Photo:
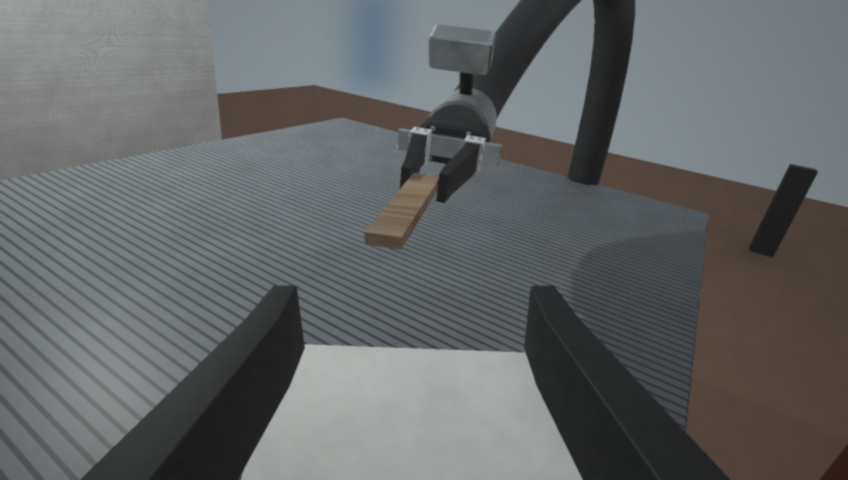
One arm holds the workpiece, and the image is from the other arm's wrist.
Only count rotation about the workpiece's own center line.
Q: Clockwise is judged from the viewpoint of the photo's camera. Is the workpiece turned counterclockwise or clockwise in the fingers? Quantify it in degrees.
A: Counterclockwise, 4°
